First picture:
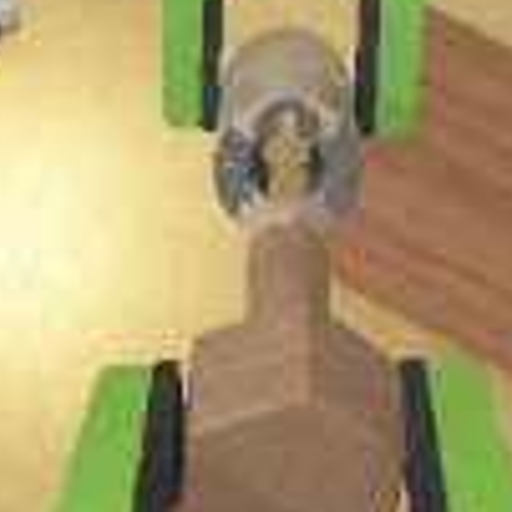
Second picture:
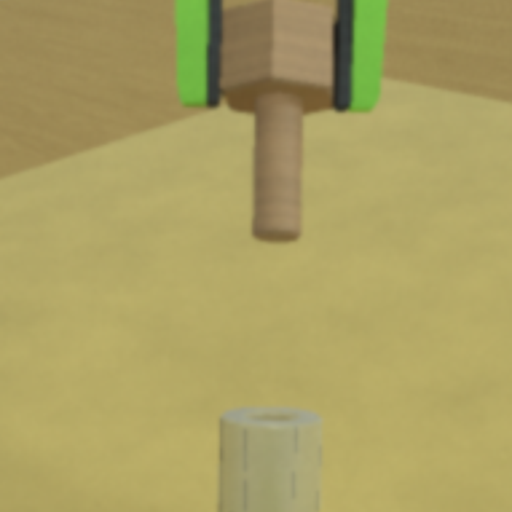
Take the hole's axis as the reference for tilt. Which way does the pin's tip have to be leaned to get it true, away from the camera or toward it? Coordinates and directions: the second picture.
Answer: Away
